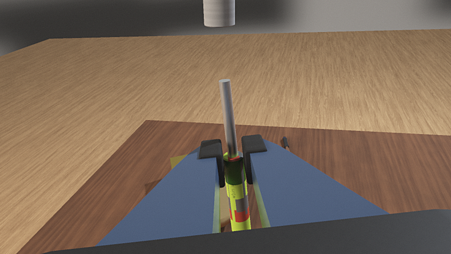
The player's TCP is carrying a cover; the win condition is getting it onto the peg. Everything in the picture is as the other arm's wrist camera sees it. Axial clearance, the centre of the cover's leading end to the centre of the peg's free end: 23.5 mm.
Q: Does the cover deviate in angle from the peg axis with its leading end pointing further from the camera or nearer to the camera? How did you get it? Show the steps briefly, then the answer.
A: If it were straight, the cover would be seen about 85° from end-on
It's seen about 81° from end-on
Its rear end leans 85 - 81 = 4° nearer to the camera, so its leading end points further from the camera
So: Further
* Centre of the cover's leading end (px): (219, 25)
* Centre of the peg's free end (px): (224, 80)
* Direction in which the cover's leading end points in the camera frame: [0.02, 0.89, 0.45]
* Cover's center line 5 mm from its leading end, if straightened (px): (218, 12)
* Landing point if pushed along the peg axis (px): (225, 79)
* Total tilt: 6 degrees
